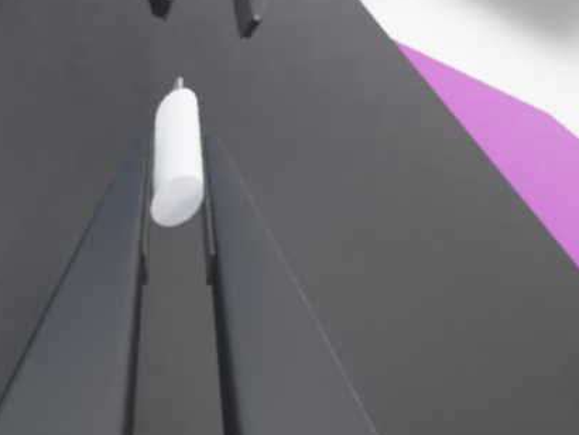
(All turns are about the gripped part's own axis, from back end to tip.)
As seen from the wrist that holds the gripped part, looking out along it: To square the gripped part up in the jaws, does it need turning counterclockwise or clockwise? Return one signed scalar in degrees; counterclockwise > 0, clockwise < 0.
+21
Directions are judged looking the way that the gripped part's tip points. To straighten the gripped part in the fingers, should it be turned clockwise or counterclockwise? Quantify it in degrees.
Counterclockwise, 21°
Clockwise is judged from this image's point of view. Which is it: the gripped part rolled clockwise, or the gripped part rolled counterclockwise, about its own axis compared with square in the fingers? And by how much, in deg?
Clockwise, 21°
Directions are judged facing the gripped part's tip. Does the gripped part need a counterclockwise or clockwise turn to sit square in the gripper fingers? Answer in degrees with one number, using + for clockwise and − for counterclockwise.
+21
